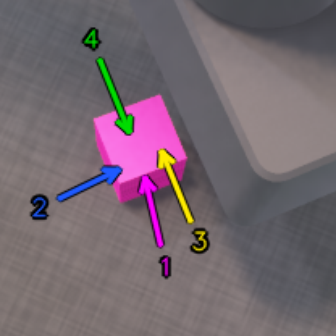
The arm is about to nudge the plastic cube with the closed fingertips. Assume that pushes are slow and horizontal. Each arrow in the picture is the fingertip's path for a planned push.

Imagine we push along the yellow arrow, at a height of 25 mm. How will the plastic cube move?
It slides, and turns counterclockwise by about 20° (seen from above).
